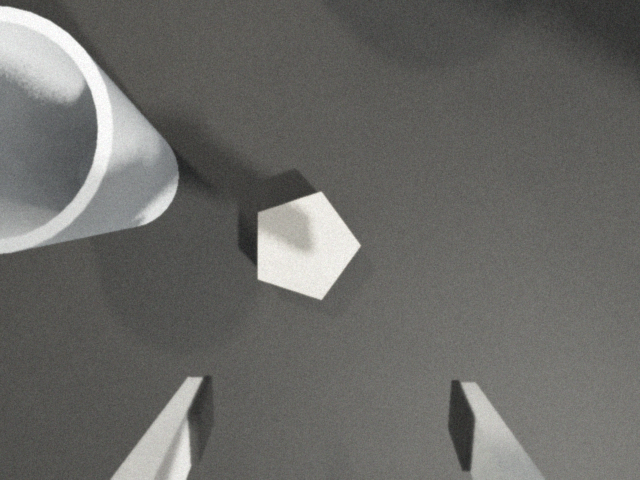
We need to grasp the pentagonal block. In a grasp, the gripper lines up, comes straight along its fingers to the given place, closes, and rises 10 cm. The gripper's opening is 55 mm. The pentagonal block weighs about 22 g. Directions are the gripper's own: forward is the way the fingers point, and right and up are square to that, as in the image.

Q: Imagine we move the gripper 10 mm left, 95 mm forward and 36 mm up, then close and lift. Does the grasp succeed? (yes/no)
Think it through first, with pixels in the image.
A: Open fingertips: (235, 183) and (379, 185)
Their height above the table: 20 mm
Way in: clear.
The fingers overlap it by 5 mm from their tips.
They meet a corner or a slope.
That's too steep for friction to hold.
Answer: no

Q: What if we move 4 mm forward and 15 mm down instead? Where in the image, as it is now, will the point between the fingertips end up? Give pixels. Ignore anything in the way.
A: (330, 449)

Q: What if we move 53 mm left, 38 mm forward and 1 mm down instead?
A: (156, 334)

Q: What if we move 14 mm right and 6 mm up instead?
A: (391, 379)
